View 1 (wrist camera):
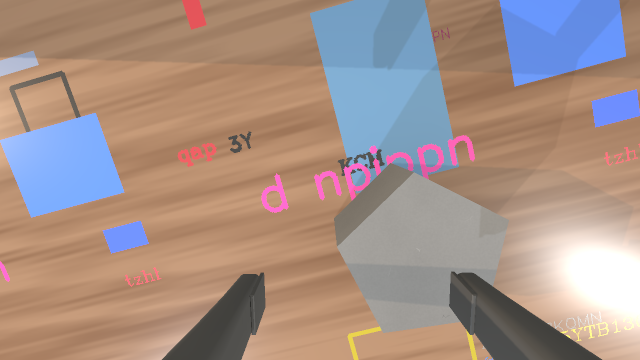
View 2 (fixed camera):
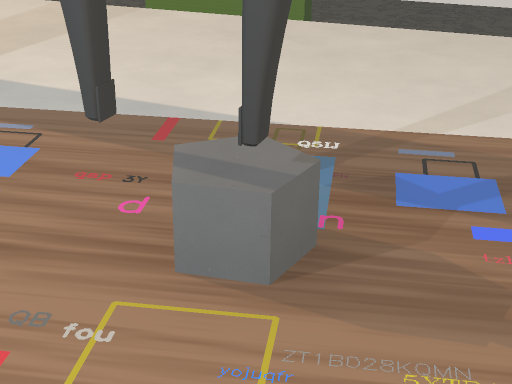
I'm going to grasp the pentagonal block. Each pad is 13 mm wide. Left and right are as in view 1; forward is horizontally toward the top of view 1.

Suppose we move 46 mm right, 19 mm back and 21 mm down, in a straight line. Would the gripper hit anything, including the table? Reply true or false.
true

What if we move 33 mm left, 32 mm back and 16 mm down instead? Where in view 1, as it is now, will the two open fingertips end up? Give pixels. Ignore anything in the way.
(195, 343) and (347, 343)

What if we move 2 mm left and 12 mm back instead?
(259, 322) and (441, 322)

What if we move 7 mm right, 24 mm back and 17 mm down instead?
(291, 324) and (446, 324)
